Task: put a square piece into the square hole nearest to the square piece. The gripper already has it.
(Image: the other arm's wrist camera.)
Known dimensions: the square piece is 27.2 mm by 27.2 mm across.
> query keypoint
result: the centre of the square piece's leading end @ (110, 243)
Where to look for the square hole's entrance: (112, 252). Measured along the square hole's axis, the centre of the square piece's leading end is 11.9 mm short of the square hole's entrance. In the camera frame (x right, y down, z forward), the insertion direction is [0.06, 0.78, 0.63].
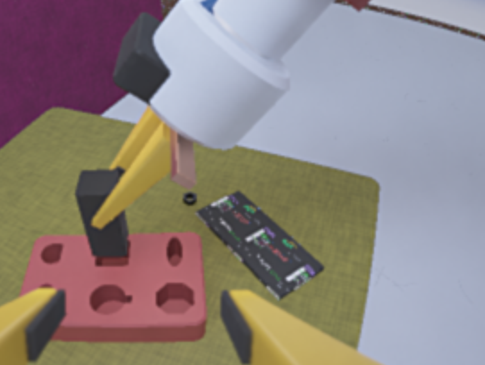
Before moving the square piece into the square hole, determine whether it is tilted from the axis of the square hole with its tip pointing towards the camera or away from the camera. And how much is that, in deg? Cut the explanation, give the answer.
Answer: 0°

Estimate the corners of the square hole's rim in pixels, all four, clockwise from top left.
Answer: (98, 240), (130, 239), (128, 266), (94, 266)

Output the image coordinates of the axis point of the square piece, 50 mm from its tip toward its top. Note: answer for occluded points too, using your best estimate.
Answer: (99, 196)

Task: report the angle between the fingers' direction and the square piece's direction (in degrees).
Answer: 39°

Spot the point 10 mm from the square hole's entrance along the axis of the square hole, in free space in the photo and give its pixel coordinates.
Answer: (111, 244)

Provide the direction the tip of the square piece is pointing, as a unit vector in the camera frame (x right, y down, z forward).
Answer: [0.07, 0.78, 0.62]

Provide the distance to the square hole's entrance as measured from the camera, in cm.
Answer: 33.9 cm

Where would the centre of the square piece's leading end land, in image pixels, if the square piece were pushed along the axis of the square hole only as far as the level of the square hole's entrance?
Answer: (112, 253)
